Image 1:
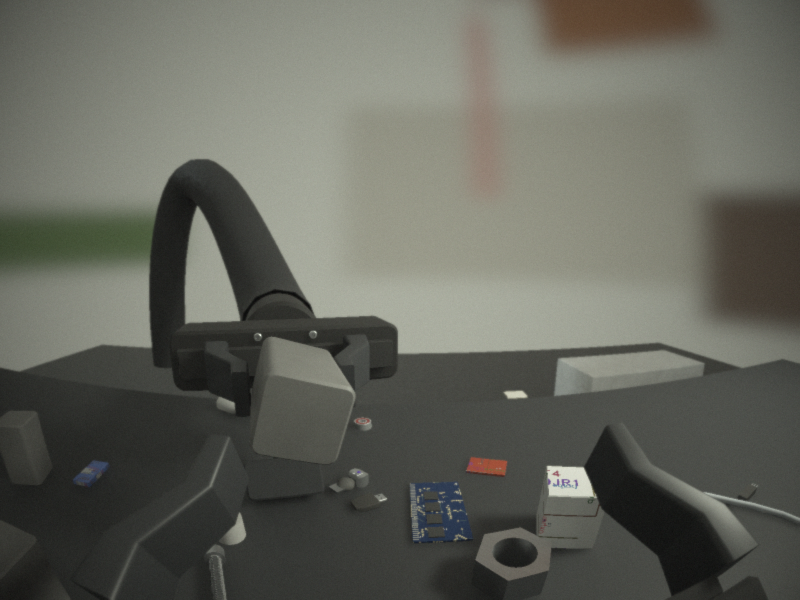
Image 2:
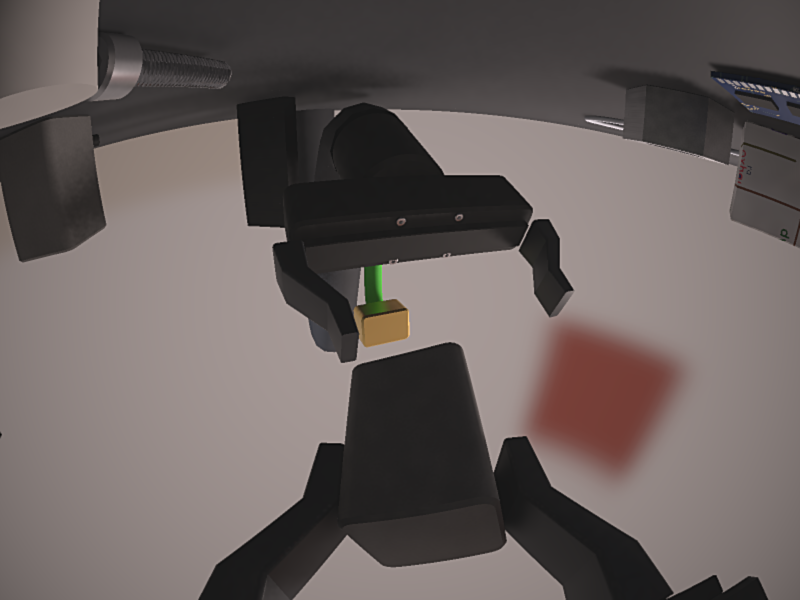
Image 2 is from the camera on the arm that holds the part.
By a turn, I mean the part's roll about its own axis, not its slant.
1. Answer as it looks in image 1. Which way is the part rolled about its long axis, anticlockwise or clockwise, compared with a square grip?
clockwise
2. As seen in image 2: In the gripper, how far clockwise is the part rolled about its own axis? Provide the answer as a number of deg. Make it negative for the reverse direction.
-17
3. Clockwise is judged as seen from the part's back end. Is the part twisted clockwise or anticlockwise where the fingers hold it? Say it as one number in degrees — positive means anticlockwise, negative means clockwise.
17
